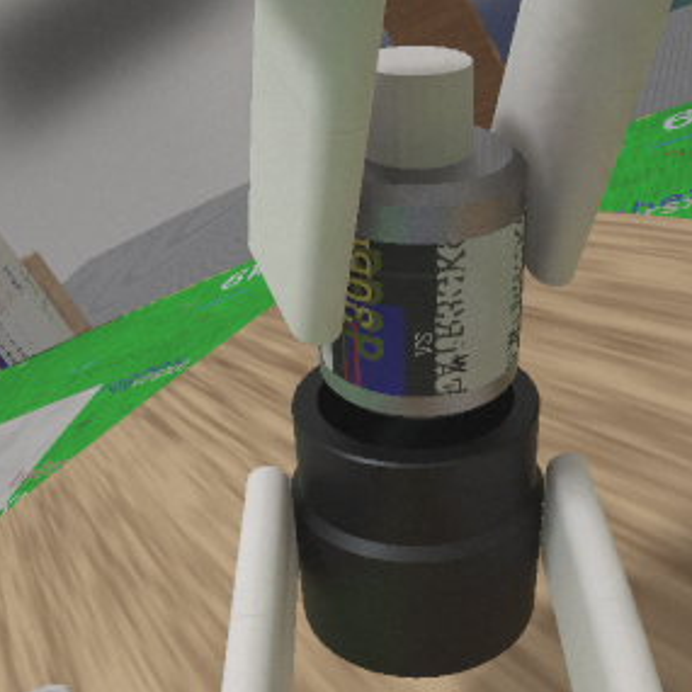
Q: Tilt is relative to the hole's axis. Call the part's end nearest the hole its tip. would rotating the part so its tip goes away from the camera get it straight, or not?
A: no

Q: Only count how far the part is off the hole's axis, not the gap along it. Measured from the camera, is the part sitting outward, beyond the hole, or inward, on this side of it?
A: Inward
